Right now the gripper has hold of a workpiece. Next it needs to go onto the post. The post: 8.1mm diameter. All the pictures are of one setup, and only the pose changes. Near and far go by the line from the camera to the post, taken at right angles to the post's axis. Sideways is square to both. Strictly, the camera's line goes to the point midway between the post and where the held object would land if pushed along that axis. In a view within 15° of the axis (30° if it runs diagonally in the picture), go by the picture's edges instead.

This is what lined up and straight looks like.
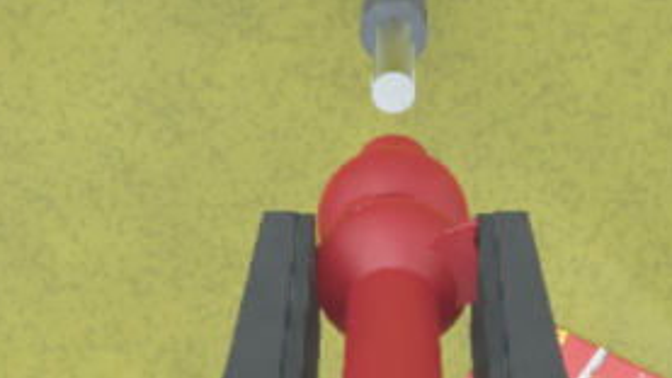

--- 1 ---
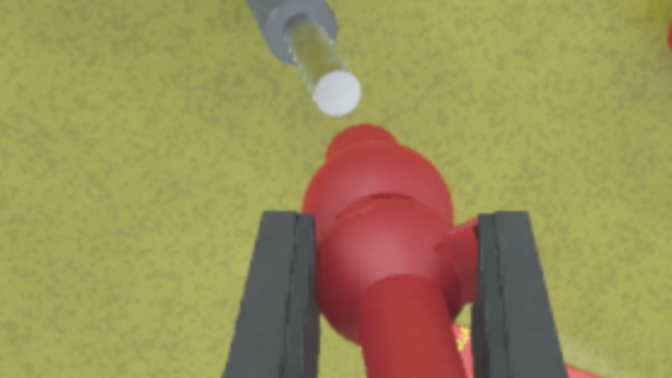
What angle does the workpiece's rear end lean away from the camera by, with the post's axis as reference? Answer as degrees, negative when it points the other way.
+0.7
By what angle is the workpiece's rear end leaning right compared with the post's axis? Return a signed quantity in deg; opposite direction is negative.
-6.8
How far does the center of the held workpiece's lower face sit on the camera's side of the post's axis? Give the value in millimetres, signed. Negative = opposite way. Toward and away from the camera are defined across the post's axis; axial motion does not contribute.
-3.7
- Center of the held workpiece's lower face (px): (363,157)

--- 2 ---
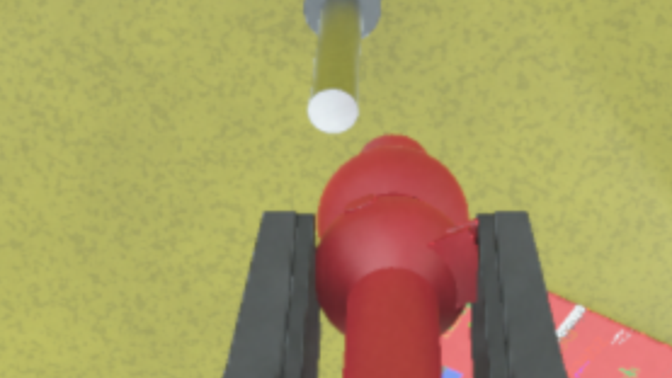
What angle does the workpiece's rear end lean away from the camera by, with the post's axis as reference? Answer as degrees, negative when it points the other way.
-9.9
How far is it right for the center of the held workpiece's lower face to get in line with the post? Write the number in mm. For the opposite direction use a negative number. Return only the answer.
-10.1
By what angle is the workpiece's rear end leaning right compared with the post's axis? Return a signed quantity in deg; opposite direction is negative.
-0.5
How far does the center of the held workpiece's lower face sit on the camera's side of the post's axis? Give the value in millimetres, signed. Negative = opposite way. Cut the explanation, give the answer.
-5.2
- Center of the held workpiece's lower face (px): (393,168)

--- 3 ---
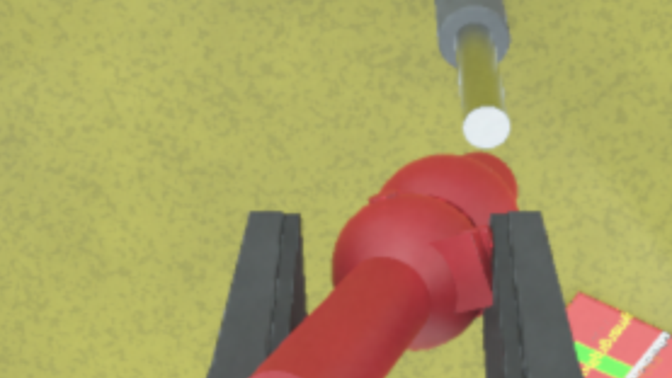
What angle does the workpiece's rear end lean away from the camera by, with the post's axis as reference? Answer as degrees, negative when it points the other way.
-13.7
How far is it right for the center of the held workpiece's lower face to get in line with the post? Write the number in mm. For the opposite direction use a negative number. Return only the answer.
+2.2
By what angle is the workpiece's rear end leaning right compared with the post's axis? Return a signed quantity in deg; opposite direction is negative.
-17.2
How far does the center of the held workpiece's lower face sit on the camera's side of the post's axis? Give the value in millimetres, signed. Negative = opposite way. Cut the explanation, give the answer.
+1.4
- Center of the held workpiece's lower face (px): (481,187)

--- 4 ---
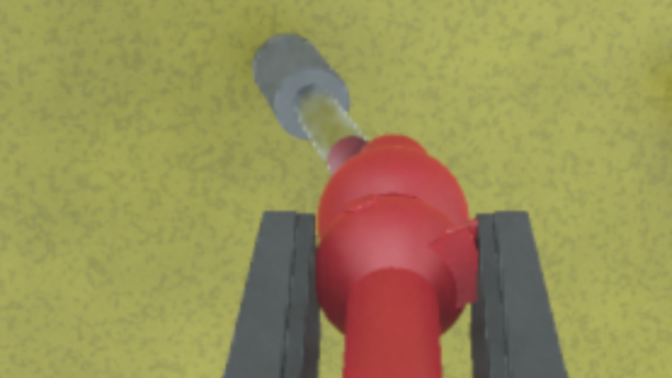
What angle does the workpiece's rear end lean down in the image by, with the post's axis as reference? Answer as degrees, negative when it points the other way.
+5.9
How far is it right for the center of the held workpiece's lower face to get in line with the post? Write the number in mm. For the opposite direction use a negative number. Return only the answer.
-5.5
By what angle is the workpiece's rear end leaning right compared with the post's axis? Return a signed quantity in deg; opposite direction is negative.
-13.1
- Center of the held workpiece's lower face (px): (393,168)

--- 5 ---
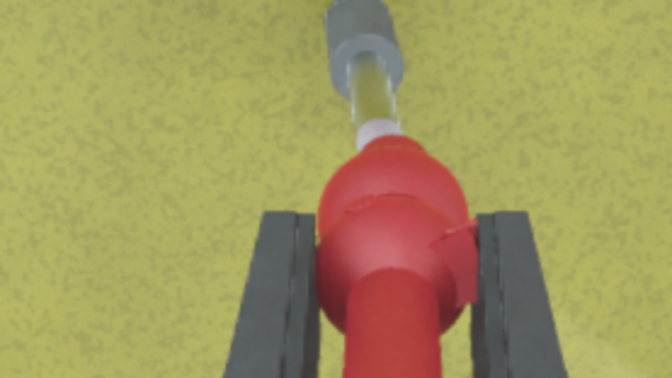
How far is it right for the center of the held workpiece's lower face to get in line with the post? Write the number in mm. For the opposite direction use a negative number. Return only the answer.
-1.3
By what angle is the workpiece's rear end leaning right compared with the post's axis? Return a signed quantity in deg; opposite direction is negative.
-4.5
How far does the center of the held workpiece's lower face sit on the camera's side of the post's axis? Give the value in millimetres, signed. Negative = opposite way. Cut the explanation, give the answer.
+0.1
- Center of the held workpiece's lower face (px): (393,168)

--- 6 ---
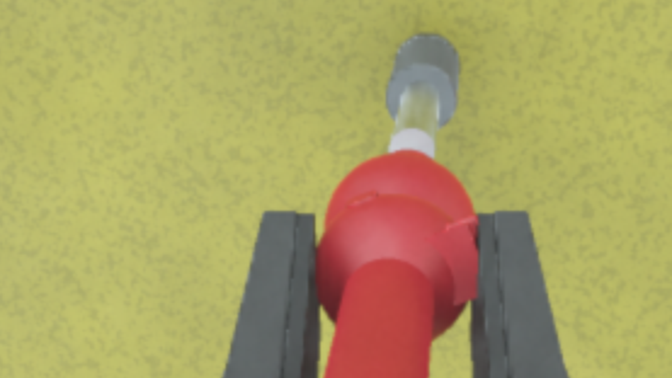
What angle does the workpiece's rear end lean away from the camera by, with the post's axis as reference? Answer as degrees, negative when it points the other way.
+1.4
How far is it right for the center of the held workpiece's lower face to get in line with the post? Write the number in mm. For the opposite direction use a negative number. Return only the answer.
-0.2
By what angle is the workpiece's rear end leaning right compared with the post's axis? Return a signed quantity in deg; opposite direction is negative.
+0.3
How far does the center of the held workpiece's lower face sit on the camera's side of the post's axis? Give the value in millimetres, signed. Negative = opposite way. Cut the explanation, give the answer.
+0.1
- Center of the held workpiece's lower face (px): (407,184)

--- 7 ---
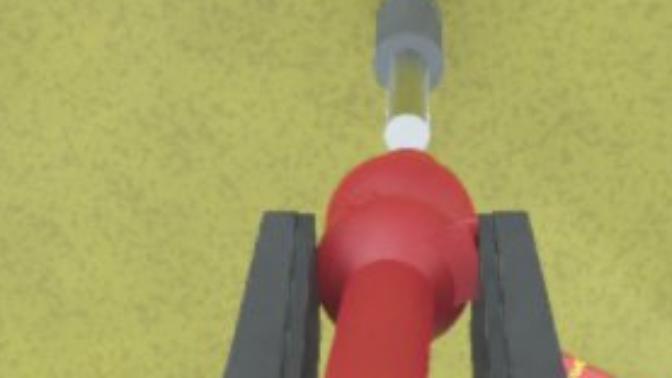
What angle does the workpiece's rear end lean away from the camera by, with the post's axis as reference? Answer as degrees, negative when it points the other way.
-4.8
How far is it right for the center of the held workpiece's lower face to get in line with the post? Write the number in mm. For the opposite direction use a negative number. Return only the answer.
-0.3
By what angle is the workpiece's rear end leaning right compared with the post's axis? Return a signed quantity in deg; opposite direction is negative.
-2.8
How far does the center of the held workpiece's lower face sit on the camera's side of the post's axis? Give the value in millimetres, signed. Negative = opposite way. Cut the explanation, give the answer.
+2.1
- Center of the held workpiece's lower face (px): (407,183)
